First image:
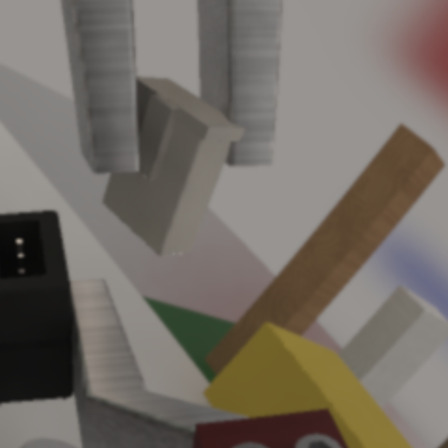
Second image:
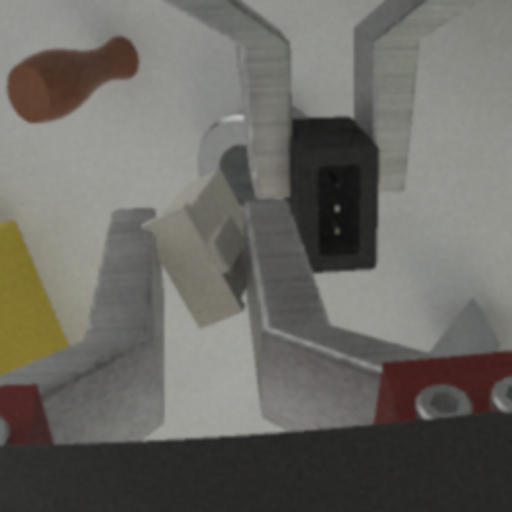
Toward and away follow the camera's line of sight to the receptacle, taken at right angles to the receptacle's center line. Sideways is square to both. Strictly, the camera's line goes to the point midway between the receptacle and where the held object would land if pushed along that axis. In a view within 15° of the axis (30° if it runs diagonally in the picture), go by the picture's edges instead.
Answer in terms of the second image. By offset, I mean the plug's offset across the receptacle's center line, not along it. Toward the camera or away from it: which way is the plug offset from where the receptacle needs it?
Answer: Toward
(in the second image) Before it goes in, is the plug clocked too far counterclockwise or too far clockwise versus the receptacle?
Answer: counterclockwise
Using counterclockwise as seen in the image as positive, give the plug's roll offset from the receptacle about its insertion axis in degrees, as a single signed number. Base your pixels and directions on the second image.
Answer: 26
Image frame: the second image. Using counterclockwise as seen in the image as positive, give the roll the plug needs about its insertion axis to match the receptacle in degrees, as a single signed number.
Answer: -26
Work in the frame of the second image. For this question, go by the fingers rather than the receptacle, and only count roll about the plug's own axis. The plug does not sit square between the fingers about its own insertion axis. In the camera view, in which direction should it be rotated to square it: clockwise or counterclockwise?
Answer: Clockwise
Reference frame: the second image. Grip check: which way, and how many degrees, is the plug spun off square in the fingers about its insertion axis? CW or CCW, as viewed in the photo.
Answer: CCW 26°
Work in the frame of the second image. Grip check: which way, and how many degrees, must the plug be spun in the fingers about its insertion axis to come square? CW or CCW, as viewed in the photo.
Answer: CW 26°
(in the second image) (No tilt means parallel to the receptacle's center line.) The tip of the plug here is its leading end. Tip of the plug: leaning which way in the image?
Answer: Right
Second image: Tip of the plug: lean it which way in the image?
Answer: Left
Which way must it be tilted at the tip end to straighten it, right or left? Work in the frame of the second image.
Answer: left
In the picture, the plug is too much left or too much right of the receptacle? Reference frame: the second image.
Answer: Too much left
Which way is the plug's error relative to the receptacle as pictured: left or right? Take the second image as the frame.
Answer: Left
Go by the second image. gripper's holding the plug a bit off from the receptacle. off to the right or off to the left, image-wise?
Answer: to the left
